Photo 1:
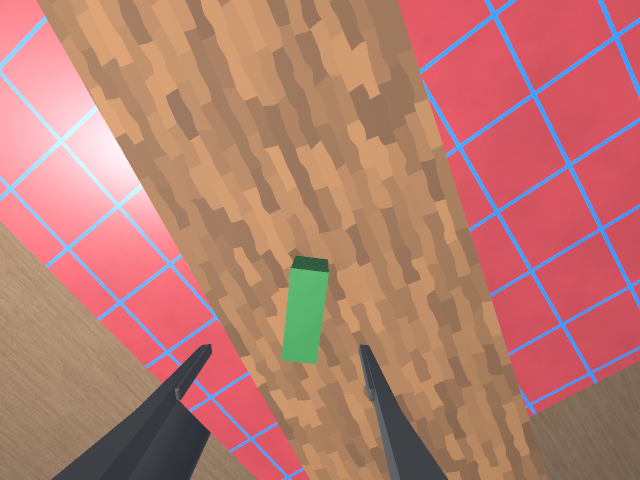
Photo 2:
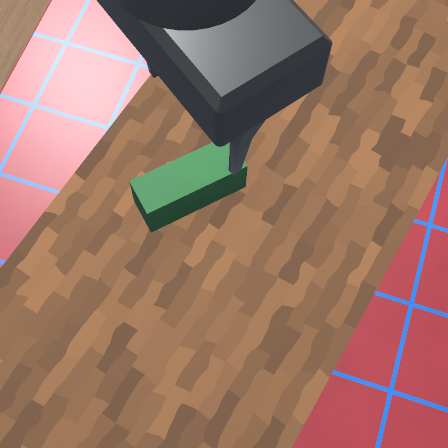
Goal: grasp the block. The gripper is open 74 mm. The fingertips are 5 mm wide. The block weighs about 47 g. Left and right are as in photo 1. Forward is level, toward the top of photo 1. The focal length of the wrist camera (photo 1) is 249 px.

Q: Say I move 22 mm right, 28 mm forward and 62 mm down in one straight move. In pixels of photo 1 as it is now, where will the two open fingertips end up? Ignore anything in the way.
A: (275, 259) and (378, 259)

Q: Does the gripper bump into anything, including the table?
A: No.

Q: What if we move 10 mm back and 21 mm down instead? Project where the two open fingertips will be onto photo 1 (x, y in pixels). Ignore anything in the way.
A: (228, 341) and (353, 341)

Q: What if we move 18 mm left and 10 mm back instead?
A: (179, 364) and (323, 365)
